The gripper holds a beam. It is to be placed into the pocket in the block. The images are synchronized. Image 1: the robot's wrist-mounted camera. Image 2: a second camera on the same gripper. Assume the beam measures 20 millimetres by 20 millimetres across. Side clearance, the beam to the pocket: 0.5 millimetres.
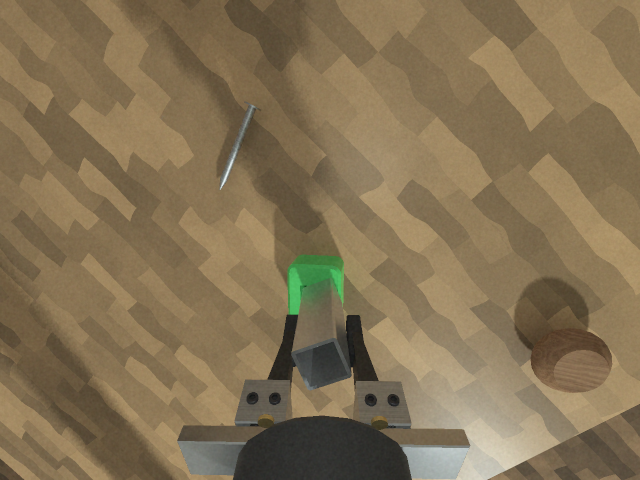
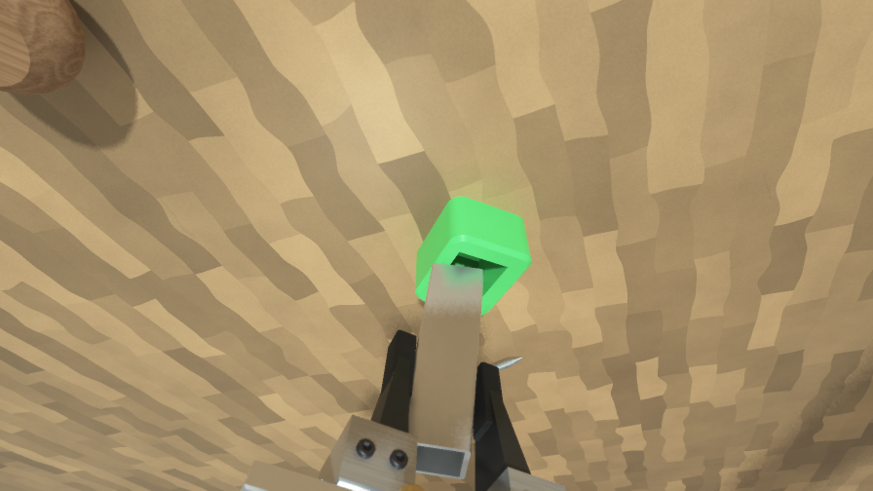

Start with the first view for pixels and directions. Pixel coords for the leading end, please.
[322, 296]
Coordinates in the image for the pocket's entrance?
[316, 301]
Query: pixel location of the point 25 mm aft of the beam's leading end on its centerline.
[322, 315]
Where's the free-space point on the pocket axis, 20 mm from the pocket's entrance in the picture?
[310, 315]
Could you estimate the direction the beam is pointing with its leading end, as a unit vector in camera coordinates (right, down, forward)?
[0.02, -0.25, 0.97]
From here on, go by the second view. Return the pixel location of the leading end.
[456, 283]
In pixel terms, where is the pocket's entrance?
[471, 276]
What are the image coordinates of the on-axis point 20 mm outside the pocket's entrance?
[474, 318]
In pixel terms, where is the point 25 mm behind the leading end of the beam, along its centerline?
[449, 335]
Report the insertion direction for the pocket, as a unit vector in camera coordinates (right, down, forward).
[-0.01, -0.72, 0.69]
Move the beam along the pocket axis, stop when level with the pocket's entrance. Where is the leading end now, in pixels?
[455, 279]
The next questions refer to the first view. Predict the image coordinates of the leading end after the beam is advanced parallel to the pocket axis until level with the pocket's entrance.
[323, 295]
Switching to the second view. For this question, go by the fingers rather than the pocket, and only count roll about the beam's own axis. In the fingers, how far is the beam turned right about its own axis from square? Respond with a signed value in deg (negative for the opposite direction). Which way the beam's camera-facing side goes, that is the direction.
-22
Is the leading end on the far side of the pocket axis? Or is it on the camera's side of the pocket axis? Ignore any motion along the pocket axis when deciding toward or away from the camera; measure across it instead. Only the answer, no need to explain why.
far side
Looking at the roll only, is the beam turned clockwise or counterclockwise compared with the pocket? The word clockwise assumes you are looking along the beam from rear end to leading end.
counterclockwise
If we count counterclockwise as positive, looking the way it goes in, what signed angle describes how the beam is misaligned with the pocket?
22°
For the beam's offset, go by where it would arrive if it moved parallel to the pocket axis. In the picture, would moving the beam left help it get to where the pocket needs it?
No
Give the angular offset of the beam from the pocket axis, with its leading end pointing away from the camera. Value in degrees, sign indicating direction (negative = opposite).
4
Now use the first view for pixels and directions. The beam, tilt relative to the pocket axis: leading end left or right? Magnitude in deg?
8° left
